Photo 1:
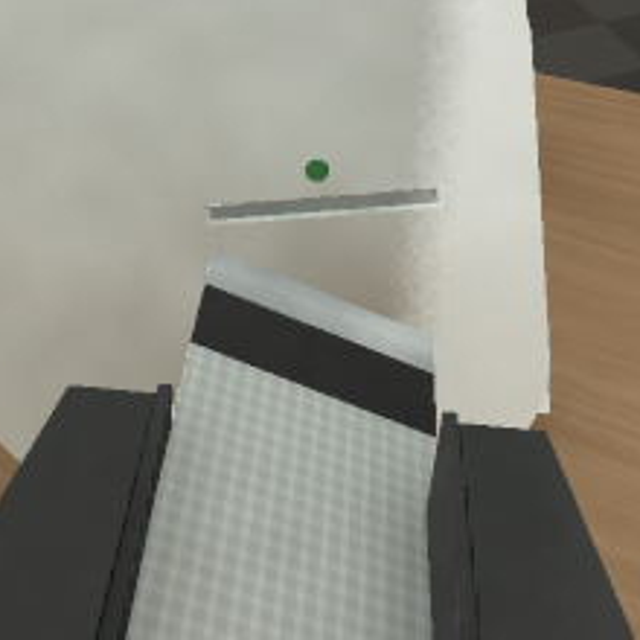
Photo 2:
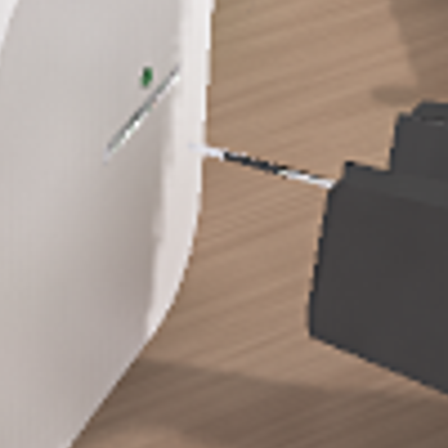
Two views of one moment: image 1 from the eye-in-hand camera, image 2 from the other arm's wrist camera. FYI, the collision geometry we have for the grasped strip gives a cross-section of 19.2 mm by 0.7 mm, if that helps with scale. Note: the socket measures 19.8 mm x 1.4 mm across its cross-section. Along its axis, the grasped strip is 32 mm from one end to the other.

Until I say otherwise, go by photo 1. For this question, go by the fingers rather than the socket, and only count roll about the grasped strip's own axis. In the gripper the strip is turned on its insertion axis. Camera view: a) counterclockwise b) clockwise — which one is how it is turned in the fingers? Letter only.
b

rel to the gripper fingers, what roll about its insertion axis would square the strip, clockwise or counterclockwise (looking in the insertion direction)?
counterclockwise

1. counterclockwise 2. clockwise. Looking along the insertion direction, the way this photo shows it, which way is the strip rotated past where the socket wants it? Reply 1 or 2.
2

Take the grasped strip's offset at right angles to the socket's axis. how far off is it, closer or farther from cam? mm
farther, 2.6 mm

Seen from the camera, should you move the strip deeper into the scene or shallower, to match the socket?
Shallower
